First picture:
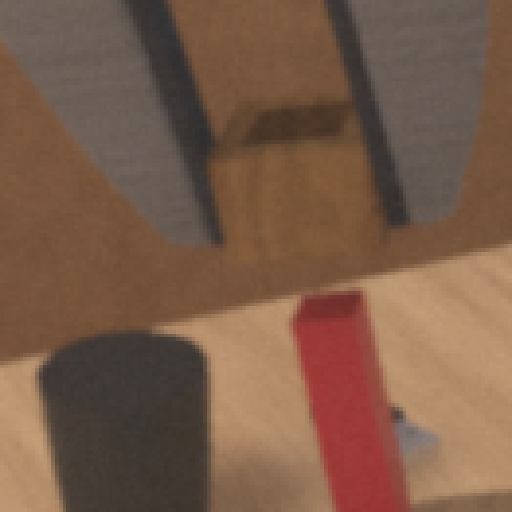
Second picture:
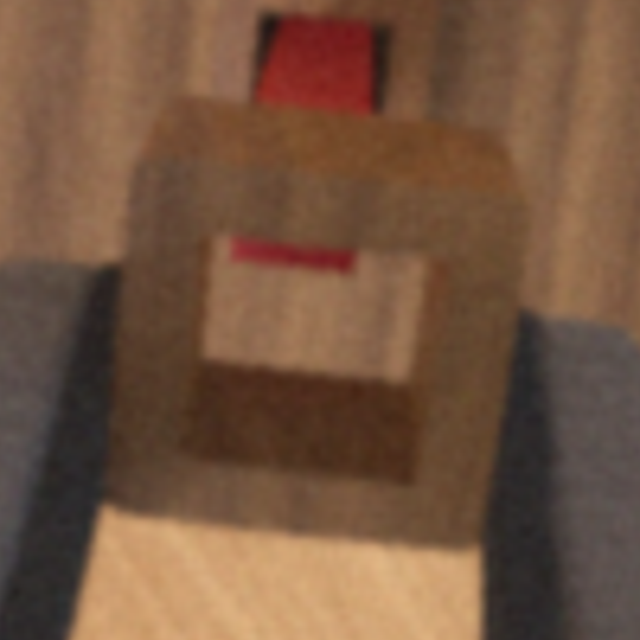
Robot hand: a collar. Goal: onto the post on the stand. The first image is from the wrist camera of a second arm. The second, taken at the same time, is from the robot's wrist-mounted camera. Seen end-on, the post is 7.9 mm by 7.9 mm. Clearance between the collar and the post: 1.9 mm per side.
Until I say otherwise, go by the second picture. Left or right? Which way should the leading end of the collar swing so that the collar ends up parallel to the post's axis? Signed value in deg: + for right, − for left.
+1

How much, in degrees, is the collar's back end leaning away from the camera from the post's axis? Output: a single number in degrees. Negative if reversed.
0

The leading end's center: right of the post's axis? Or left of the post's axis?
right

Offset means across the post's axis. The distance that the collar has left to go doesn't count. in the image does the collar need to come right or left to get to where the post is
left
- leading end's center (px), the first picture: (321, 226)
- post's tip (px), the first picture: (327, 305)
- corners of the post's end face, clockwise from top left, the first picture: (302, 294), (364, 288), (353, 316), (289, 323)
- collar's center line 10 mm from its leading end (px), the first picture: (305, 149)
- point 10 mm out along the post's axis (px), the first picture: (310, 231)
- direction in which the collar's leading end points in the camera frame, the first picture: [0.16, 0.88, 0.44]
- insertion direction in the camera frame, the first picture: [0.17, 0.89, 0.43]
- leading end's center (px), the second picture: (317, 273)
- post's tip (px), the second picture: (299, 207)
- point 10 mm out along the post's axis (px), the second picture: (290, 256)
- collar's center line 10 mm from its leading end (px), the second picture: (313, 338)
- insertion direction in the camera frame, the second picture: [0.07, -0.19, 0.98]
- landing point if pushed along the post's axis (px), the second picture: (323, 219)
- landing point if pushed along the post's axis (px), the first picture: (339, 306)
